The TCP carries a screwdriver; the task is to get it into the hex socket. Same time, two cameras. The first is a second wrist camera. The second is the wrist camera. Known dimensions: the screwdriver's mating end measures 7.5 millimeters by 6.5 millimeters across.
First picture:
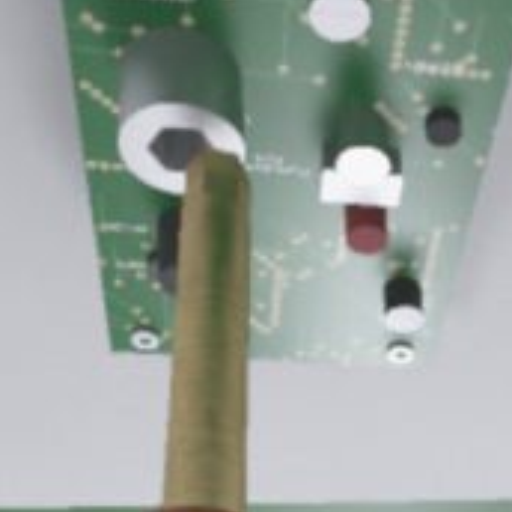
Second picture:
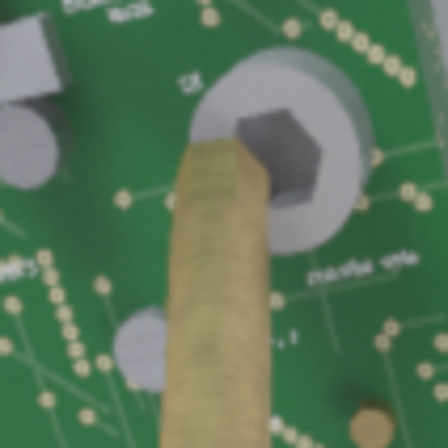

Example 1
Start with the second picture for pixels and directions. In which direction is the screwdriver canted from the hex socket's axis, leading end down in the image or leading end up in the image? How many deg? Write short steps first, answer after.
Leading end at (221, 176)
30 mm back along its center line: (217, 405)
If it were straight, that would be at (144, 257)
The difference has a component of 155.9 px down in the image
At about 15.33 px/mm, that's 155.9 / 15.33 = 10.2 mm
Its back end leans asin(10.2 / 30) = 20° that way, so its leading end points up in the image
Answer: Up, 20°

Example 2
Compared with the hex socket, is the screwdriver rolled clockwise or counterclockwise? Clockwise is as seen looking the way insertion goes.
Clockwise

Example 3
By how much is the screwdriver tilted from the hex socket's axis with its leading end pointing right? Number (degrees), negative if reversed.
-6

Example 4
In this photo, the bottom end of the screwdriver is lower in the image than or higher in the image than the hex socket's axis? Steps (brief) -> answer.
Leading end at (221, 176), hex socket at (275, 161)
Gap along the axis ≈ 2.6 mm
Pushed straight in, it lands at (227, 170)
Its miss has a component of 9.3 px down in the image
Scale that way ≈ 13.65 px/mm
Offset = 9.3 / 13.65 = 0.7 mm
Answer: Lower
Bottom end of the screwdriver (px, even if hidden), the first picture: (218, 174)
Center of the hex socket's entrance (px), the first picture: (182, 150)
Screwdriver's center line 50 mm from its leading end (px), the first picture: (205, 473)
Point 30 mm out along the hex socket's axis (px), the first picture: (186, 388)
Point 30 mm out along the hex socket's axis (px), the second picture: (209, 238)
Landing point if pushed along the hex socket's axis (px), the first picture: (218, 154)

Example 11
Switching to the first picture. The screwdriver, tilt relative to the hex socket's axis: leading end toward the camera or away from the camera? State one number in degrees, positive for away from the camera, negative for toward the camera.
21
